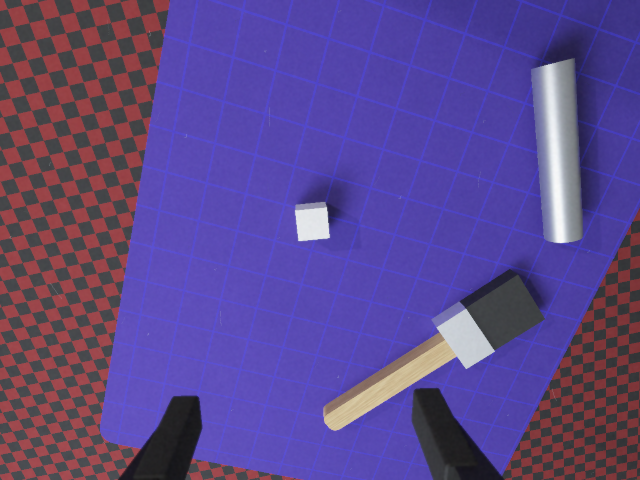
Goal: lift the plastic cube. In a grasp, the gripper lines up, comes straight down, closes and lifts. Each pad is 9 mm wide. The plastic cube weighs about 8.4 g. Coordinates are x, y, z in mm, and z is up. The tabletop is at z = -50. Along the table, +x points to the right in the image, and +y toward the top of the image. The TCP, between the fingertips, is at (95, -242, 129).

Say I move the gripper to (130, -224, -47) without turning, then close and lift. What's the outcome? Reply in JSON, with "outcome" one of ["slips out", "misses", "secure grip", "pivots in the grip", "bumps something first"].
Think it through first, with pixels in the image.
Open fingertips: (311, 215) and (395, 214)
Their height above the table: 3 mm
Way in: a finger hits the plastic cube at (310, 229).
Answer: {"outcome": "bumps something first"}

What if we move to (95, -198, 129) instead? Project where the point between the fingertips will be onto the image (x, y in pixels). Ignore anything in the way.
(306, 264)

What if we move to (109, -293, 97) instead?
(342, 459)

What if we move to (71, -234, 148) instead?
(201, 442)

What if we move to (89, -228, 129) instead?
(284, 367)

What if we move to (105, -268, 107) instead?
(334, 426)

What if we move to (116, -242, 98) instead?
(363, 348)

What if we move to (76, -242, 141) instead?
(232, 443)

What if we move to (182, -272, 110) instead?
(547, 436)
